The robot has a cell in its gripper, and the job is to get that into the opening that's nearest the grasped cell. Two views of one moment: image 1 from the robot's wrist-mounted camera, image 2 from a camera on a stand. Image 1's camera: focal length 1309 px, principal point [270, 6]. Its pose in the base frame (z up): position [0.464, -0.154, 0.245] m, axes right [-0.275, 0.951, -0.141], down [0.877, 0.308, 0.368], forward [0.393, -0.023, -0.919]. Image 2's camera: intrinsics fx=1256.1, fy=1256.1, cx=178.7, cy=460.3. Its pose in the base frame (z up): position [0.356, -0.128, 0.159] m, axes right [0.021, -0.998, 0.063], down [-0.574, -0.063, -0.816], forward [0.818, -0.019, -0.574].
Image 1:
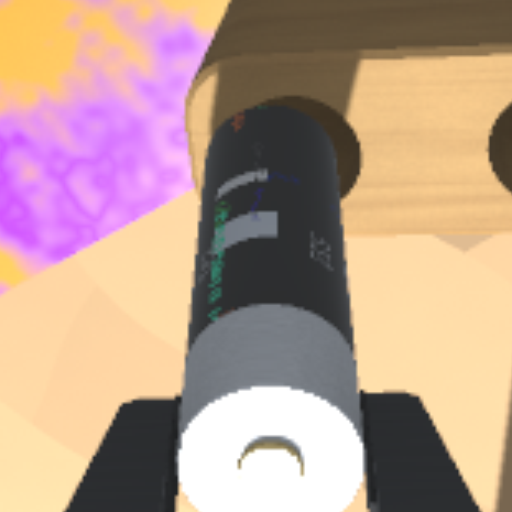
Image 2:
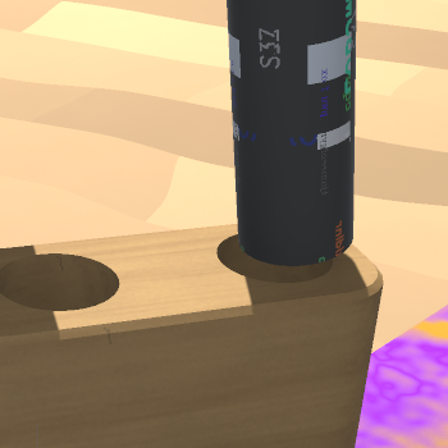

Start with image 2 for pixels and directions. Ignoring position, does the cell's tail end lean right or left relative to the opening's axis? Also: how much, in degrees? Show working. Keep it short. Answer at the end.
Tip at [295, 239]
30 mm back along its center line: [292, 79]
If it were straight, that would be at [316, 77]
The difference has a component of 22.8 px left
At about 5.92 px/mm, that's 22.8 / 5.92 = 3.9 mm
Its tail end leans asin(3.9 / 30) = 7° that way, so its tip points right
Final answer: 7° left
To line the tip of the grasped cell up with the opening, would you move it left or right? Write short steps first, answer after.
Tip at [295, 239], opening at [274, 255]
Gap along the axis ≈ 3.2 mm
Pushed straight in, it lands at [293, 255]
Its miss has a component of 18.5 px right
Scale that way ≈ 5.43 px/mm
Offset = 18.5 / 5.43 = 3.4 mm
Final answer: left
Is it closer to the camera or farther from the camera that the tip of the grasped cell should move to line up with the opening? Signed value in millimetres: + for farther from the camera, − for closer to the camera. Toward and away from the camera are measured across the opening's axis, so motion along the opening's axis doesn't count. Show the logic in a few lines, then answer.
Image 2: tip at [295, 239], opening at [274, 255]
Image 1: tip at [270, 162], opening at [295, 155]
Let g be the gap along the axis, d the offset away from image 2's camera, and s the offset to the right in image 2
s ≈ 3.4 mm
In image 2 it looks 3.4 mm out along the axis: 0.9 g + 0.43 d = 3.4
In image 1 it looks 2.1 mm out along the axis: 0.49 g + 0.86 d - 0.14 s = 2.1
Solving: g = 3.2 mm, d = 1.2 mm
Final answer: -1.2
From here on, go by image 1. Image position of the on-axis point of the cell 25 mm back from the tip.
[270, 246]
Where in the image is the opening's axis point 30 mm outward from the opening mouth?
[269, 256]
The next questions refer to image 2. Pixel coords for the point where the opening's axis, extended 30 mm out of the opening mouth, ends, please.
[293, 95]
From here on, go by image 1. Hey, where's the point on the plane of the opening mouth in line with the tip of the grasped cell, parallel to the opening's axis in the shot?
[273, 153]
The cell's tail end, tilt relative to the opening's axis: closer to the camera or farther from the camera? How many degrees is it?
2° closer
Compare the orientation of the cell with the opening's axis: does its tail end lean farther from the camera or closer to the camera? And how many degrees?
2° closer
